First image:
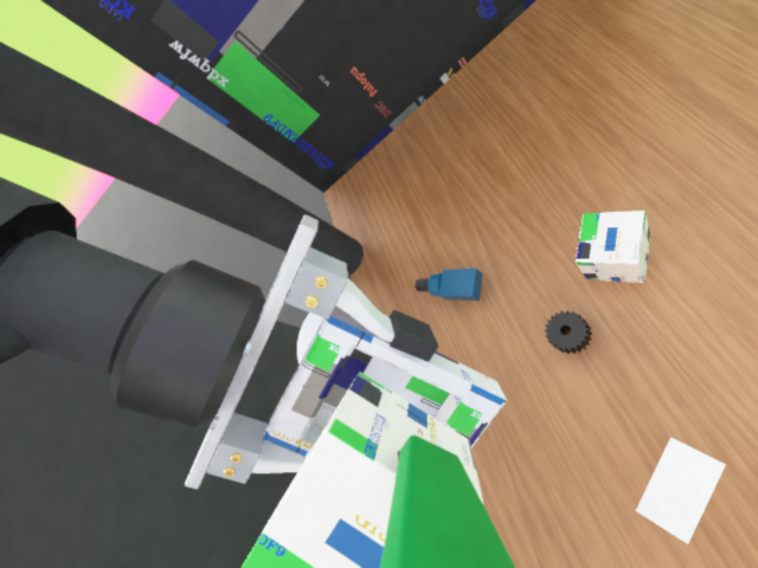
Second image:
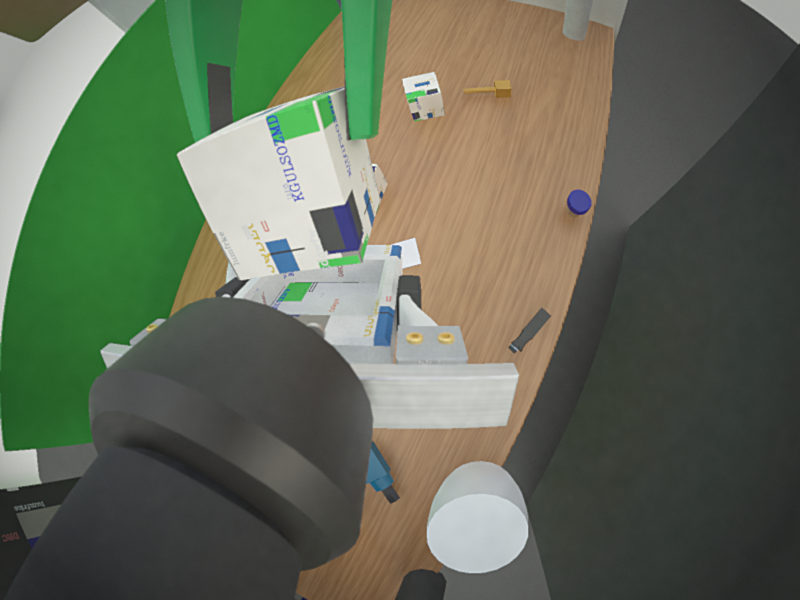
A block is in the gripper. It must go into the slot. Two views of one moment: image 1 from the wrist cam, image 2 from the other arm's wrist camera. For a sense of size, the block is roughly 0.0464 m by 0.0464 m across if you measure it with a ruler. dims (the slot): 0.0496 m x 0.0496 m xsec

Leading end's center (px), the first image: (381, 455)
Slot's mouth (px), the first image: (380, 423)
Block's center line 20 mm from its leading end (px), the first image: (374, 487)
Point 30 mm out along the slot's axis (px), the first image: (380, 479)
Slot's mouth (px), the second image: (318, 278)
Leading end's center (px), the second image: (314, 235)
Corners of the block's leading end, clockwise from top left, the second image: (282, 217), (380, 199), (362, 263), (239, 280)
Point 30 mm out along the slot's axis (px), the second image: (309, 205)
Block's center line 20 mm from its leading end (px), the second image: (296, 188)
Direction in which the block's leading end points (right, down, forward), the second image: [0.18, 0.73, 0.65]
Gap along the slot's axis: 18.1 mm
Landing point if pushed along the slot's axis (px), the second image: (319, 278)
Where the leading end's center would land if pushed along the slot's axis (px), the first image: (381, 424)

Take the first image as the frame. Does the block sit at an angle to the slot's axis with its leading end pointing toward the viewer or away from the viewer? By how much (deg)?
14° away

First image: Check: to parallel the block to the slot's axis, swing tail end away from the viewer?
Yes

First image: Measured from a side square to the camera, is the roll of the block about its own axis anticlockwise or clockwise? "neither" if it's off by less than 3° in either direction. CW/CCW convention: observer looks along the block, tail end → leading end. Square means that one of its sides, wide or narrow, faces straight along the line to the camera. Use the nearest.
Clockwise

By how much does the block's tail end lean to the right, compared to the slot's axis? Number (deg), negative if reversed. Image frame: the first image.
-7

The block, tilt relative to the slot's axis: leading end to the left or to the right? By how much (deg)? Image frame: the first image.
7° right

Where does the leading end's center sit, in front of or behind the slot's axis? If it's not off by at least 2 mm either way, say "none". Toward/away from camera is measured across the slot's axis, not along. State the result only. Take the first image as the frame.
none

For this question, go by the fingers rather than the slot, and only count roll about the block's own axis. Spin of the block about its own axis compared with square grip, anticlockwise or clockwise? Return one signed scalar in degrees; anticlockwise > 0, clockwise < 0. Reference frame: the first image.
+1

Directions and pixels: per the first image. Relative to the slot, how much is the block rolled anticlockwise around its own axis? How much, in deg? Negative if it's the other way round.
-2

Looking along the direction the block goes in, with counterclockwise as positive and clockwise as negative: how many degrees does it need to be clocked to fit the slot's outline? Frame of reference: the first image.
2°
